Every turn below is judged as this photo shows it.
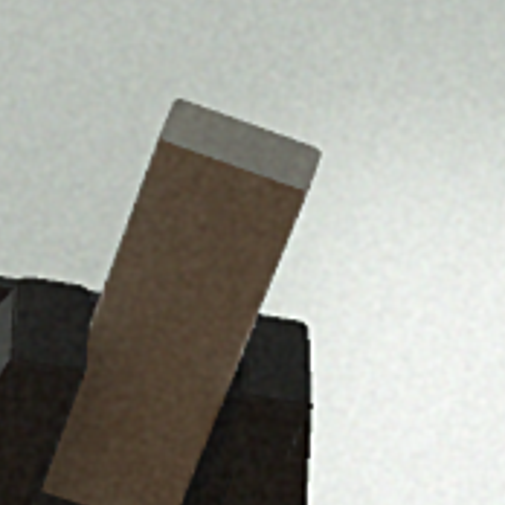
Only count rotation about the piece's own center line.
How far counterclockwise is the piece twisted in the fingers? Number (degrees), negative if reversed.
-15
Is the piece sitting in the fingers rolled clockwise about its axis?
yes
